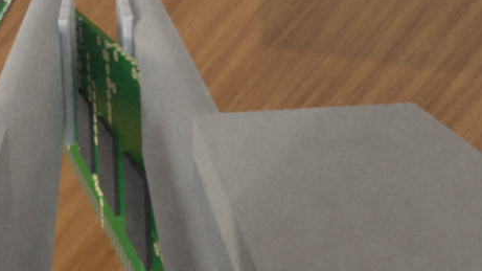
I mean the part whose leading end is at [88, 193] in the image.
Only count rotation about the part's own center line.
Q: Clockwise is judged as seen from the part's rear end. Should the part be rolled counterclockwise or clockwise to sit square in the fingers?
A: Clockwise
